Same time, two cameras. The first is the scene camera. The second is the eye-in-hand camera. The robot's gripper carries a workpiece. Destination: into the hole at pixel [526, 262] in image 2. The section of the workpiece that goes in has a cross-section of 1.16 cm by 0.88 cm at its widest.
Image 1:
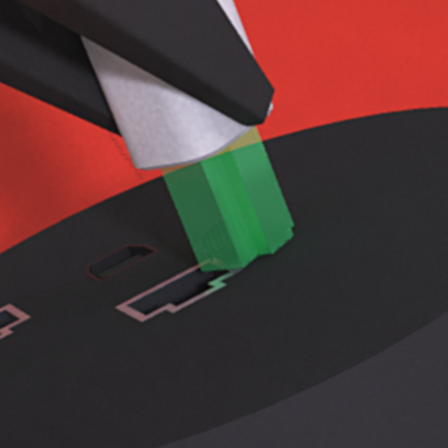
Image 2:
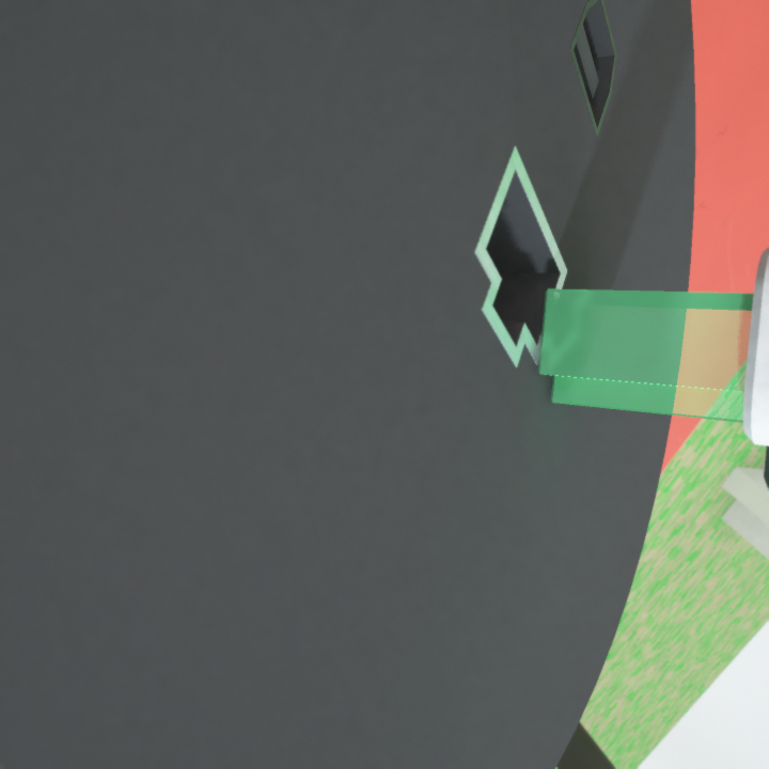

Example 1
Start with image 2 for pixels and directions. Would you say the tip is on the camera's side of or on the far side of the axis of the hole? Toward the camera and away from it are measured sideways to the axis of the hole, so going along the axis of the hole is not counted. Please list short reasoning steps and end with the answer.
Image 2: tip at x=566, y=337, hole at x=526, y=262
Image 1: tip at x=249, y=249, hole at x=178, y=288
Let g be the gap along the axis, d the offset away from image 2's camera, and s the offset downward in image 2
s ≈ 5.7 mm
In image 2 it looks 3.5 mm out along the axis: 0.92 g + 0.39 d - 0.02 s = 3.5
In image 1 it looks 10.0 mm across the axis (right is positive): 0.64 d + 0.77 s = 10.0
Solving: g = 0.2 mm, d = 8.8 mm
Answer: far side
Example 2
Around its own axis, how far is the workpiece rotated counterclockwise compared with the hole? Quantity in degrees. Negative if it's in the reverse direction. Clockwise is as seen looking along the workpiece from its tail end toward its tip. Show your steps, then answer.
Across its tip, its midline runs from x=561, y=389 to x=571, y=284
Matched to the hole, that would run from x=553, y=382 to x=578, y=294
So it's rolled about 28° counterclockwise
Answer: 28
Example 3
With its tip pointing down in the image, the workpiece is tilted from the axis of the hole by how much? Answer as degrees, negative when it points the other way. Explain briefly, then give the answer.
Tip at x=566, y=337
10 mm back along its center line: x=692, y=344
If it were straight, that would be at x=691, y=345
The difference has a component of 1.5 px up in the image
At about 13.07 px/mm, that's 1.5 / 13.07 = 0.1 mm
Its tail end leans asin(0.1 / 10) = 1° that way, so its tip points down in the image
Answer: 1
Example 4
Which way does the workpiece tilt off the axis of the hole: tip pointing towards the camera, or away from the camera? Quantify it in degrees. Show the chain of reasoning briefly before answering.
Tip at x=566, y=337
10 mm back along its center line: x=692, y=344
If it were straight, that would be at x=691, y=345
The difference has a component of 0.2 px away from the camera
At about 2.88 px/mm, that's 0.2 / 2.88 = 0.1 mm
Its tail end leans asin(0.1 / 10) = 1° that way, so its tip points towards the camera
Answer: towards, 1°
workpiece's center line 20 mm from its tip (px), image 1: x=190, y=102
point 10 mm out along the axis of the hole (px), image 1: x=148, y=215
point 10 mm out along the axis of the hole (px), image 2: x=666, y=264
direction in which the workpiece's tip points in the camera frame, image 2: [-0.84, -0.09, 0.54]
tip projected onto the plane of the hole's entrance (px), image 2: x=563, y=337
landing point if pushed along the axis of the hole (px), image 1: x=249, y=251
